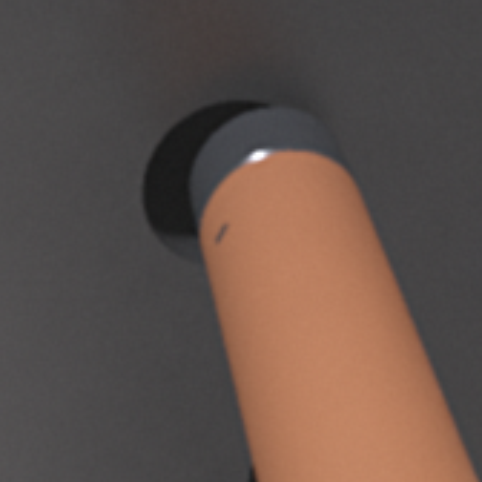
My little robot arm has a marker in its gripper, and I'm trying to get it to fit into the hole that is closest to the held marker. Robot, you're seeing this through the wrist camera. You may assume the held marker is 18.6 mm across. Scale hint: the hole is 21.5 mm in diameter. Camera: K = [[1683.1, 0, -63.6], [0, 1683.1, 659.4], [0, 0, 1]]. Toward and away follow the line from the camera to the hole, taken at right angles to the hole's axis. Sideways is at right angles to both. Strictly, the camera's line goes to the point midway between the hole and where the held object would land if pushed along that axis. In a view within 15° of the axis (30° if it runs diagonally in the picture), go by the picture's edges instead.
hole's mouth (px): (230, 186)
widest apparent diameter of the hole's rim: 182 px
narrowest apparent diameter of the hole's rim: 160 px
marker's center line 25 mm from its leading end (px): (298, 278)
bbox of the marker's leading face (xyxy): [197, 112, 335, 241]
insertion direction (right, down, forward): [0.00, -0.64, 0.77]
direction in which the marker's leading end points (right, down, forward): [0.01, -0.66, 0.75]
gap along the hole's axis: 0.8 mm
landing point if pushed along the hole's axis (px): (265, 176)
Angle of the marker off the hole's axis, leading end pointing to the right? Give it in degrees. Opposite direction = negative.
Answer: 1
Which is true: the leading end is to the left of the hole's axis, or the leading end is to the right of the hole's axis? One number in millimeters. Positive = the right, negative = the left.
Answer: 4.3
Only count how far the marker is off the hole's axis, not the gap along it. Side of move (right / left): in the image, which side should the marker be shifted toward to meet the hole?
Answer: Left
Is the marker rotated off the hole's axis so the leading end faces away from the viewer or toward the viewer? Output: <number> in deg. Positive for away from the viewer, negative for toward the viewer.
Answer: -1
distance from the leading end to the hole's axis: 4.3 mm
